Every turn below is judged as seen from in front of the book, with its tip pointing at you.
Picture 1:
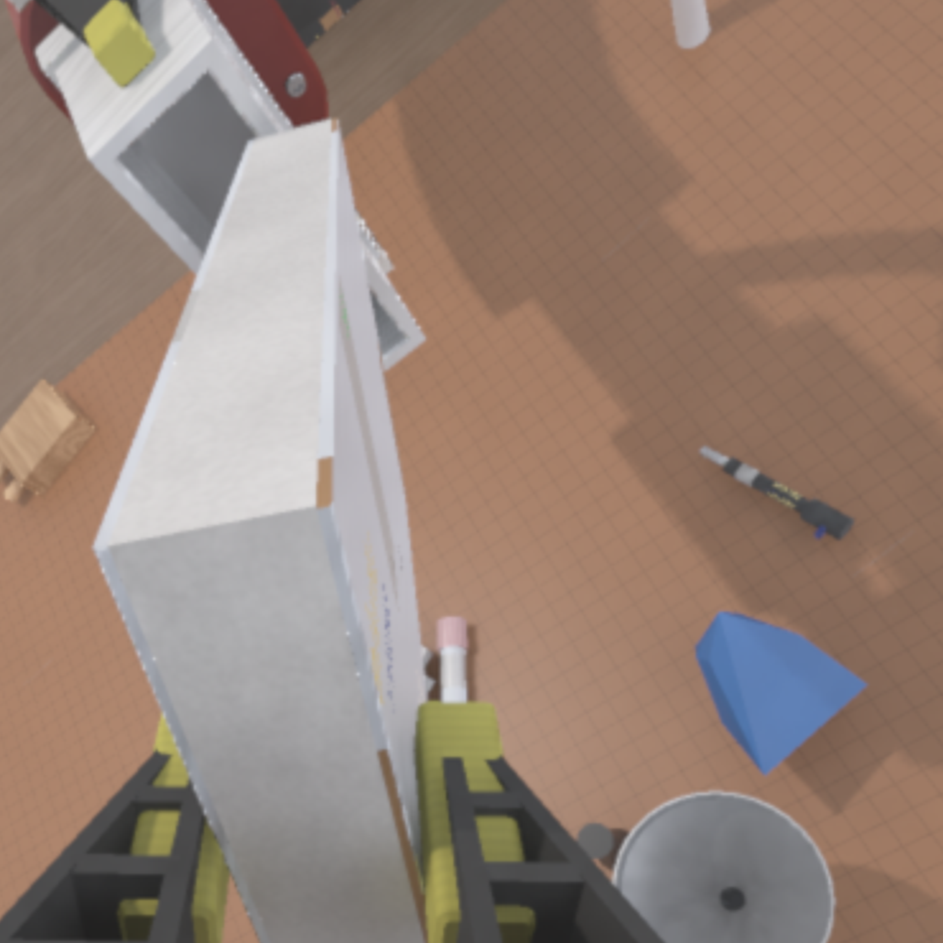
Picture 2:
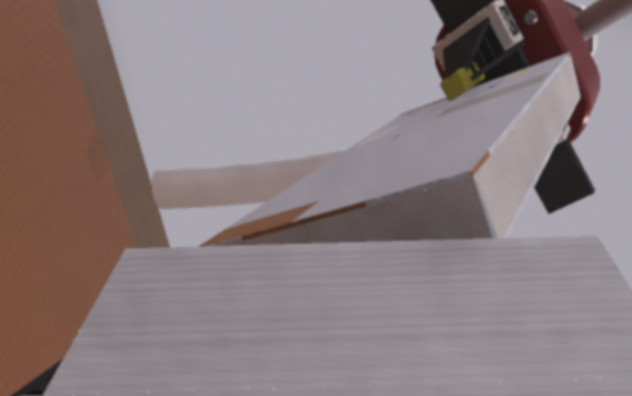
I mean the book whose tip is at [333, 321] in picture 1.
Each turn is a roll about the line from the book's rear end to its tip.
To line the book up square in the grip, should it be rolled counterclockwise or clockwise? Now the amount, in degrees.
counterclockwise, 13°
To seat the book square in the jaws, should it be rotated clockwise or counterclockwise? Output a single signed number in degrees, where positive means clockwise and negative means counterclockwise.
-13
